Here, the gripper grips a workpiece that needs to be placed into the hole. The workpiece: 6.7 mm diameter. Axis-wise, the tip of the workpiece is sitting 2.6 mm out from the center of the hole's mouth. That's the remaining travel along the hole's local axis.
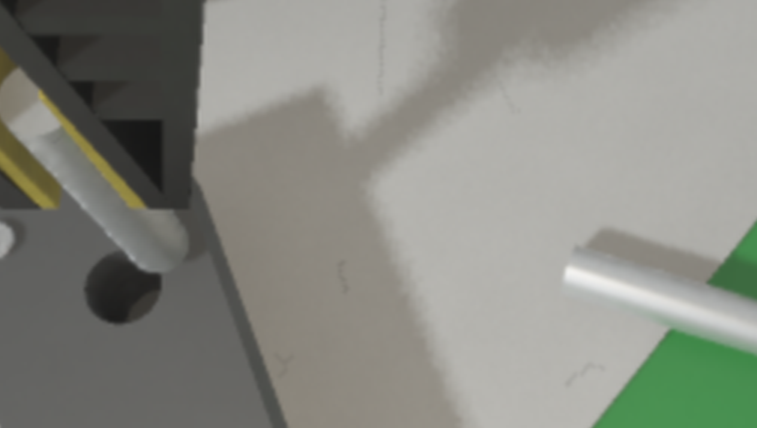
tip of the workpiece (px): (159, 244)
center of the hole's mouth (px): (123, 286)
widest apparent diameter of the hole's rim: 80 px
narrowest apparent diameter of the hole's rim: 71 px
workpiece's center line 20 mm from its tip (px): (109, 184)
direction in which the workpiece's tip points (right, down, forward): [0.00, 0.35, 0.94]
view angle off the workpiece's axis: 23°
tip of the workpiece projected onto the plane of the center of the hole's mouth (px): (165, 251)

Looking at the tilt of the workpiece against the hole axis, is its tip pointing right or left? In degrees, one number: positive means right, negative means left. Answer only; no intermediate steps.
0

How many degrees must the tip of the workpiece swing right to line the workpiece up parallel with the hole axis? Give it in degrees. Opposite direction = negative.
0

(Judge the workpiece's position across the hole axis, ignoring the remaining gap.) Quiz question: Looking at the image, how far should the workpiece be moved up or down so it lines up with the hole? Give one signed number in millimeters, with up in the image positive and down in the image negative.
-4.2 mm

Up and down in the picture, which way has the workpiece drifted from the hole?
Up
